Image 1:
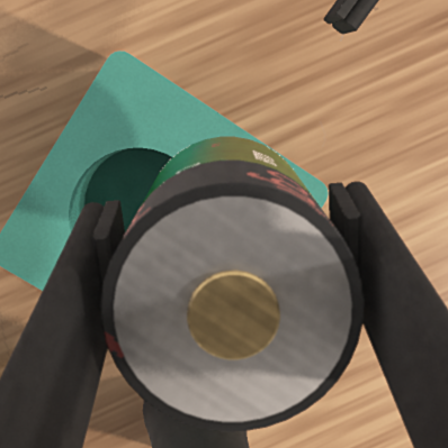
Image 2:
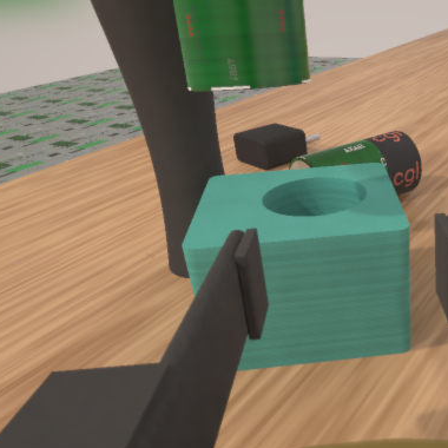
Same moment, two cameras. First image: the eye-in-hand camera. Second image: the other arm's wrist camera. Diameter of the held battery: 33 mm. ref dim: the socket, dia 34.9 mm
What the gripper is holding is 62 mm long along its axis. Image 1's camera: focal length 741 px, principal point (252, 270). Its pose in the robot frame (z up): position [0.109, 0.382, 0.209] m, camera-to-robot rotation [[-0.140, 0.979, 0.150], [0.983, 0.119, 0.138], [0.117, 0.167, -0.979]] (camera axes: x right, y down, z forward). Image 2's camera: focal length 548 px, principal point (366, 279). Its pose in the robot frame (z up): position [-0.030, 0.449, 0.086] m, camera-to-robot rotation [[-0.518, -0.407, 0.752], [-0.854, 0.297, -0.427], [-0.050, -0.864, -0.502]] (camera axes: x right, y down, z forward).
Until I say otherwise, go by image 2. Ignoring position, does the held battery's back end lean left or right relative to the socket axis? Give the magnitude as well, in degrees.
1° right
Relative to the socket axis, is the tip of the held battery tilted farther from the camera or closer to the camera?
Closer
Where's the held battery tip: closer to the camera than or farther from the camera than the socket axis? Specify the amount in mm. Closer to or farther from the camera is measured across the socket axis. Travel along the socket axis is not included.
12.6 mm closer
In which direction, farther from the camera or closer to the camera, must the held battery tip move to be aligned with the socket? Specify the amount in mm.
12.6 mm farther
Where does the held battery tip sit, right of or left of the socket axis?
Left
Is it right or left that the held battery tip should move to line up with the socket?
Right
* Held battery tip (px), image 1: (227, 217)
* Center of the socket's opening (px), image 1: (139, 217)
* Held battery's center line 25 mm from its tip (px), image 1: (229, 246)
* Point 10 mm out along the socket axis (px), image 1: (137, 221)
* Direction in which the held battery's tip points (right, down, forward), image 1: [-0.04, -0.27, 0.96]
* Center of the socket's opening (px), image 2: (314, 195)
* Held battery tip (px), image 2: (250, 86)
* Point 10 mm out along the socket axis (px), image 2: (311, 166)
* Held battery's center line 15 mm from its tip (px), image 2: (242, 26)
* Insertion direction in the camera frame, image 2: [0.05, 0.86, 0.50]
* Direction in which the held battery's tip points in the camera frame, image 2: [0.06, 0.92, 0.39]
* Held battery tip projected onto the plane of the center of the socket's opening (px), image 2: (270, 214)
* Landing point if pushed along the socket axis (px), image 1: (215, 203)
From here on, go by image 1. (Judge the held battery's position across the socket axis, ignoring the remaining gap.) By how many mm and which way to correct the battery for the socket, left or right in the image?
19.2 mm left
